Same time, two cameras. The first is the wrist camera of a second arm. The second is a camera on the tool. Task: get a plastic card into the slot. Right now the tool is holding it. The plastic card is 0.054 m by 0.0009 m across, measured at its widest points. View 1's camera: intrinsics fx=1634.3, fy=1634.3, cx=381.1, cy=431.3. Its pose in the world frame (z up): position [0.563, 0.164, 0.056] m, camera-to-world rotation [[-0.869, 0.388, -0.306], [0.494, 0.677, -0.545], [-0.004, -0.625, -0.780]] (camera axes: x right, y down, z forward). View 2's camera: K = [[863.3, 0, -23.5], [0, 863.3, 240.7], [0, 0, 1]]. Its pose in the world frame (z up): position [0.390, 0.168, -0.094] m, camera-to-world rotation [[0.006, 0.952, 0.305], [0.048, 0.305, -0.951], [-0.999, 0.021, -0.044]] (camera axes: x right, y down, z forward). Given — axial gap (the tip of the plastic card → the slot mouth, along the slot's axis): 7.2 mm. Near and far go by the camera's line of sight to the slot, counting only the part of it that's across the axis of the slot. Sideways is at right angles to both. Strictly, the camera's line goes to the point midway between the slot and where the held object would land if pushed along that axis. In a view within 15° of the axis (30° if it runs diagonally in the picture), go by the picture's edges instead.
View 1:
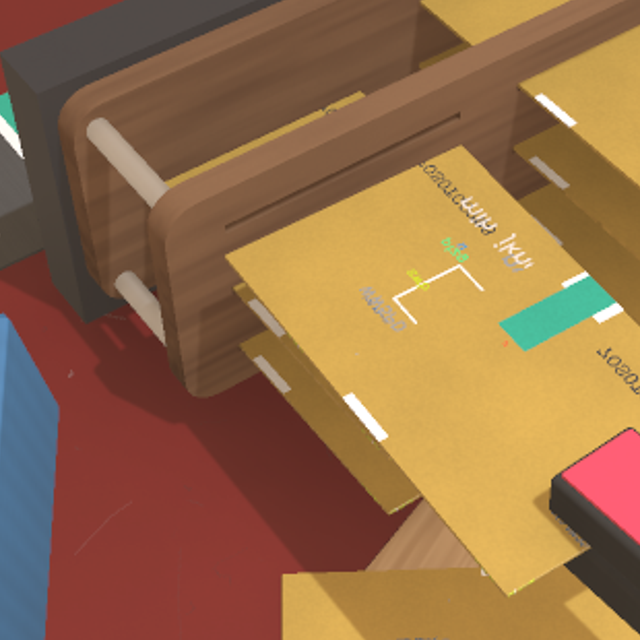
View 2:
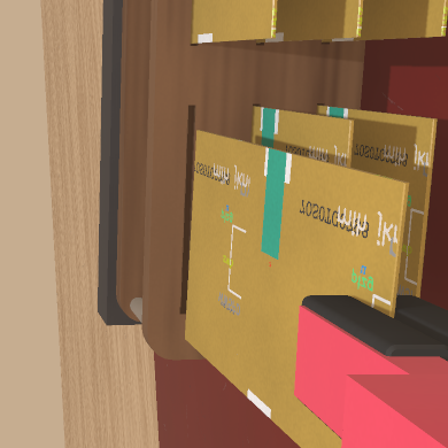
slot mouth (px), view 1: [346, 171]
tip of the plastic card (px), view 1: [346, 199]
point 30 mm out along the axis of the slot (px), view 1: [439, 261]
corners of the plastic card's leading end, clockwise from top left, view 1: [230, 251], [455, 147], [454, 150], [230, 255]
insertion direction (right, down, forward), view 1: [-0.58, -0.63, 0.51]
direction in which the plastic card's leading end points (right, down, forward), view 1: [-0.57, -0.68, 0.46]
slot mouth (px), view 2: [187, 212]
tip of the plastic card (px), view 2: [192, 236]
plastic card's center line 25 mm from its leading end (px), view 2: [231, 260]
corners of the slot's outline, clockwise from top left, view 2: [187, 106], [195, 106], [187, 313], [179, 313]
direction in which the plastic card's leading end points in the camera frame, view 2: [-0.12, -0.22, 0.97]
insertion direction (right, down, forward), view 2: [-0.05, -0.20, 0.98]
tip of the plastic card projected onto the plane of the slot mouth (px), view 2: [183, 231]
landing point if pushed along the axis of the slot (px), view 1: [324, 178]

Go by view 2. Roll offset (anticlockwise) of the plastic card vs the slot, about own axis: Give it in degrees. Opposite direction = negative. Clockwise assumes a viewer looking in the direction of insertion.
-0.7

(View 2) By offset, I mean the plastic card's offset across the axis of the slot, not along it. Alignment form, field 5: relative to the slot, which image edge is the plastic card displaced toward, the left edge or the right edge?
Left edge

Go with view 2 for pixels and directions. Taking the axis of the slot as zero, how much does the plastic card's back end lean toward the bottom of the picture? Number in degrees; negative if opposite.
0.8

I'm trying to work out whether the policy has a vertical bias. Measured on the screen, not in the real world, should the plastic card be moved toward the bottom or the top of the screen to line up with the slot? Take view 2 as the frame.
Top

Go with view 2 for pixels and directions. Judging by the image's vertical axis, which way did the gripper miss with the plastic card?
Down

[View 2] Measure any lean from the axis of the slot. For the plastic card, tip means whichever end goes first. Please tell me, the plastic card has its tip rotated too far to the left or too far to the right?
Too far to the left.

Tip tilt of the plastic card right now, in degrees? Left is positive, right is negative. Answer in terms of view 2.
+3.9°

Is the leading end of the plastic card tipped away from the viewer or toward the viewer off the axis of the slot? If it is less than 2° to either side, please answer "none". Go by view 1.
toward

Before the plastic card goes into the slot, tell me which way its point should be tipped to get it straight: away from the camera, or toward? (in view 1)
Away

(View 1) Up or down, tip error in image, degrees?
Up 2.7°

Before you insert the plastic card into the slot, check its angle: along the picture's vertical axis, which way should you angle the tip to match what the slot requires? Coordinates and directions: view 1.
Down
